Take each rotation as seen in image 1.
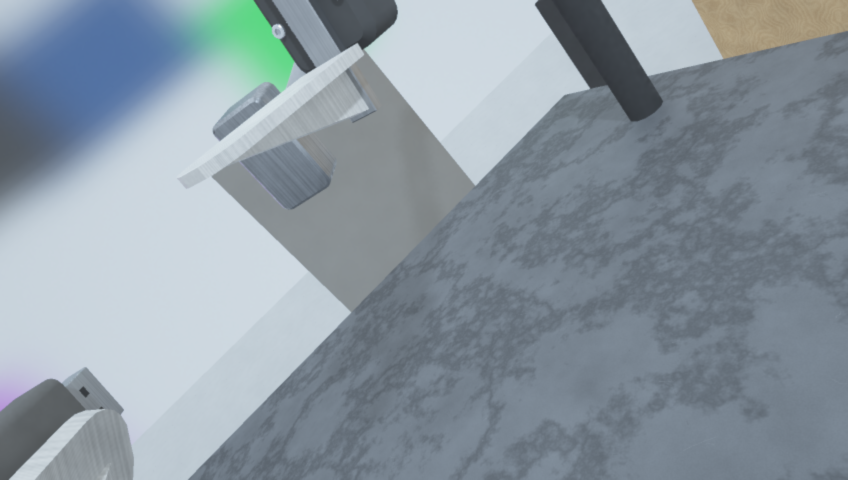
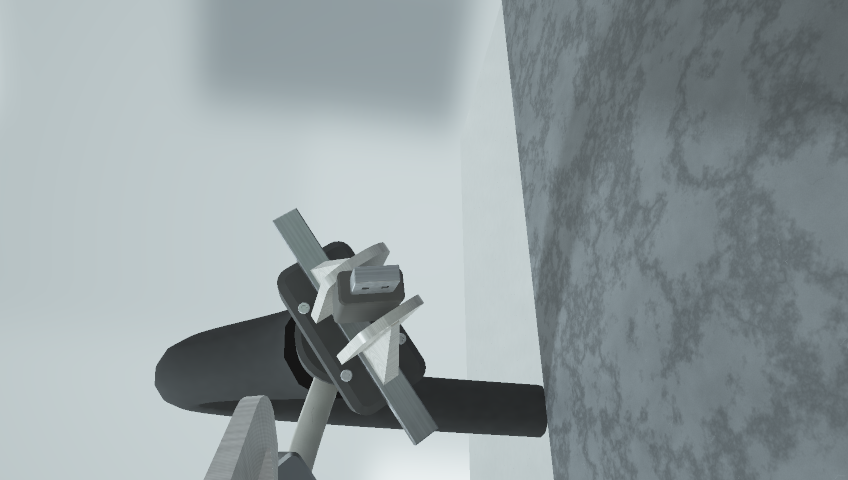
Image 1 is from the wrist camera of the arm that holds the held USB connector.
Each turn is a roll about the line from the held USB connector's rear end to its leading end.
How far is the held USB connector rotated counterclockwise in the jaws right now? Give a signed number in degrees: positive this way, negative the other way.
29

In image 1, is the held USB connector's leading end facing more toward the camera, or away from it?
away
